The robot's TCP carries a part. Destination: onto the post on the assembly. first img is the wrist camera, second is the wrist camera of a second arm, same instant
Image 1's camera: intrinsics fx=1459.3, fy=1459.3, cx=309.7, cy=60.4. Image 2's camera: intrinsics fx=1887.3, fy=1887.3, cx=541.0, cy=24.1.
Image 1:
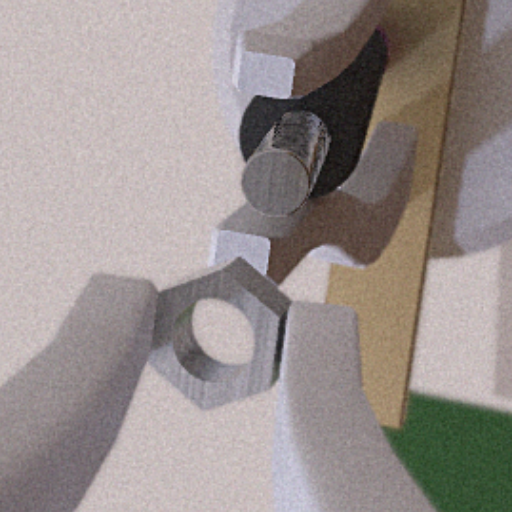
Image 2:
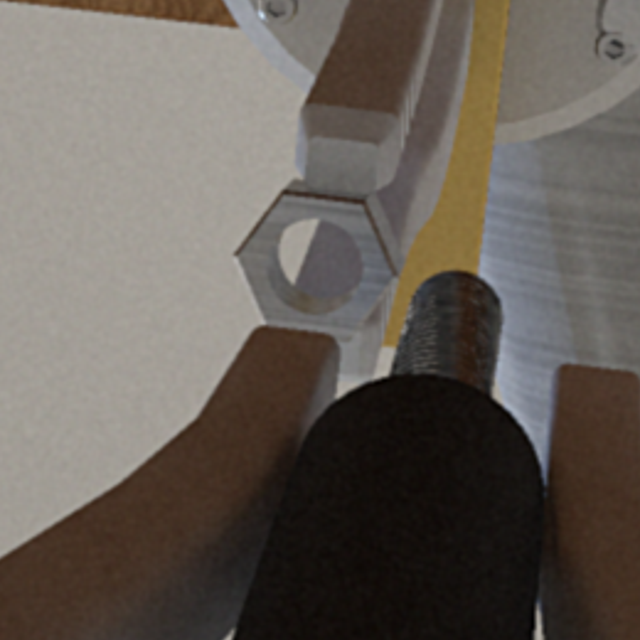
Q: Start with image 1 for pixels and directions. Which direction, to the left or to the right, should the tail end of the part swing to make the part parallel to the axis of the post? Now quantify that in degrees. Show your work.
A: Leading end at (231, 324)
10 mm back along its center line: (192, 359)
If it were straight, that would be at (212, 363)
The difference has a component of 20.1 px to the left
At about 13.91 px/mm, that's 20.1 / 13.91 = 1.4 mm
Its tail end leans asin(1.4 / 10) = 8° that way, so its leading end points to the right
=> 8 degrees right
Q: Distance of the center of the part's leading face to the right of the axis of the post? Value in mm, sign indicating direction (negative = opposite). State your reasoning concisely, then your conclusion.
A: Leading end at (231, 324), post at (275, 183)
Gap along the axis ≈ 8.2 mm
Pushed straight on, it lands at (244, 296)
Its miss has a component of 31.0 px to the left
Scale that way ≈ 11.96 px/mm
Offset = 31.0 / 11.96 = 2.6 mm
=> -2.6
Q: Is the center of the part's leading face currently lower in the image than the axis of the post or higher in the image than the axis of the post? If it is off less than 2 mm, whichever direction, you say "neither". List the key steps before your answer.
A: Leading end at (231, 324), post at (275, 183)
Gap along the axis ≈ 8.2 mm
Pushed straight on, it lands at (244, 296)
Its miss has a component of 113.1 px toward the bottom of the picture
Scale that way ≈ 11.81 px/mm
Offset = 113.1 / 11.81 = 9.6 mm
=> Lower
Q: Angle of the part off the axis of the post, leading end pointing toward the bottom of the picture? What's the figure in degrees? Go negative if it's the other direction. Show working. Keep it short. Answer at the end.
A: Leading end at (231, 324)
10 mm back along its center line: (192, 359)
If it were straight, that would be at (212, 363)
The difference has a component of 3.7 px toward the top of the picture
At about 13.66 px/mm, that's 3.7 / 13.66 = 0.3 mm
Its tail end leans asin(0.3 / 10) = 2° that way, so its leading end points toward the bottom of the picture
=> 2
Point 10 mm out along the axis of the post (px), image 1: (261, 208)
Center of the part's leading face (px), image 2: (314, 267)
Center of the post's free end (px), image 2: (455, 313)
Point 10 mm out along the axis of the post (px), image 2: (467, 258)
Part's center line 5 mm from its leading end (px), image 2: (325, 252)
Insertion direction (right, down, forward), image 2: [-0.03, 0.22, -0.98]
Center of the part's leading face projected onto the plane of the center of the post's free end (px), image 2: (295, 312)
